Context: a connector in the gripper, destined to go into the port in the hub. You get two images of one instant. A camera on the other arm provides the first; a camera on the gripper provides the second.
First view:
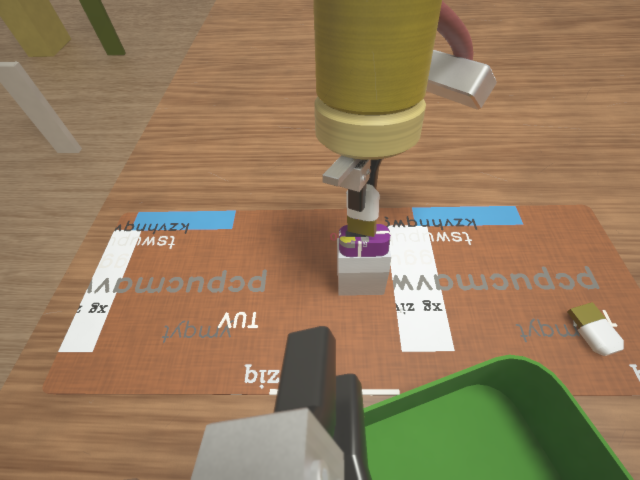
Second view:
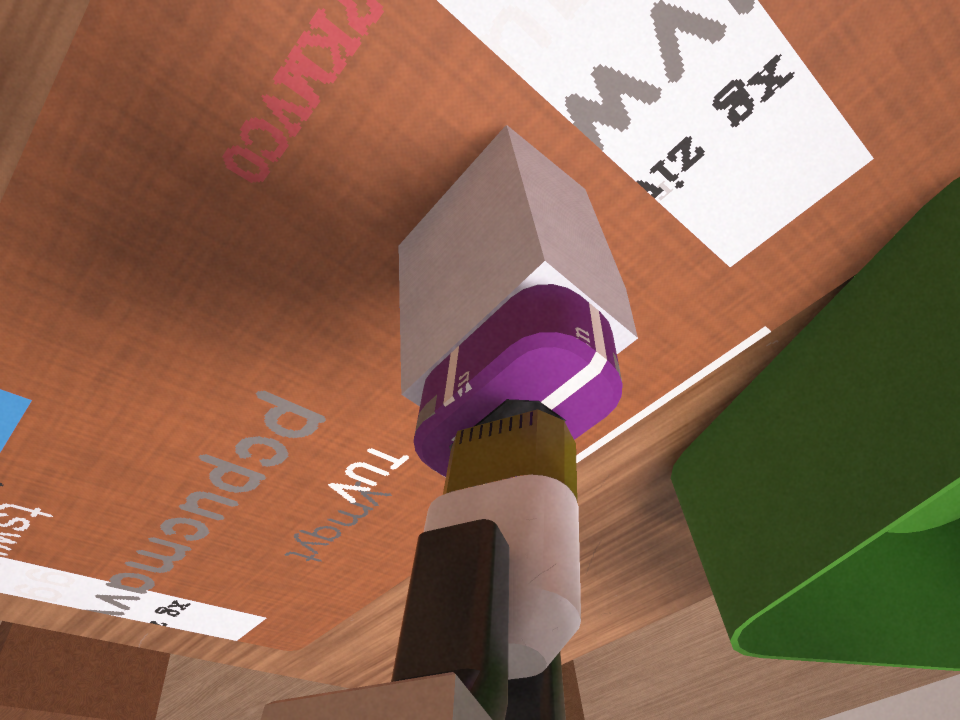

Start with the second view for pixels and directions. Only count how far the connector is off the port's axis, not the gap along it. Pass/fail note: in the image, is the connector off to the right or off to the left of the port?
Off to the right

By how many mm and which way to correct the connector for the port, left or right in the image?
1.6 mm left

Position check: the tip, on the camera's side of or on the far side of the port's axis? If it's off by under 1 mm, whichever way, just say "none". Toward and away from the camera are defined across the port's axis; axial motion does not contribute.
camera's side

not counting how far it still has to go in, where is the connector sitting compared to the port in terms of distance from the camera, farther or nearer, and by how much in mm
nearer, 1.8 mm

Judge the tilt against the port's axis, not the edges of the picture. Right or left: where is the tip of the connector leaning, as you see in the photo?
right

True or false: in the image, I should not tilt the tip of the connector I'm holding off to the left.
False

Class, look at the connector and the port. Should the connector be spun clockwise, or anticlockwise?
anticlockwise

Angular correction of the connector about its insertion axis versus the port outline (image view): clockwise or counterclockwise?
counterclockwise
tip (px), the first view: (362, 230)
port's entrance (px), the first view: (359, 232)
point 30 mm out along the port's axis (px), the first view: (361, 203)
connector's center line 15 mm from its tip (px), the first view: (362, 216)
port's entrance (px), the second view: (499, 438)
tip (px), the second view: (508, 438)
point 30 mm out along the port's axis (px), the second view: (494, 575)
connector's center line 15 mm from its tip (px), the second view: (502, 501)
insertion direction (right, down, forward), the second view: [0.05, -0.61, 0.79]
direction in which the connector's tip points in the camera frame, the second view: [0.10, -0.62, 0.78]
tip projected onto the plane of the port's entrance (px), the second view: (508, 432)
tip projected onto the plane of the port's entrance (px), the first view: (362, 232)
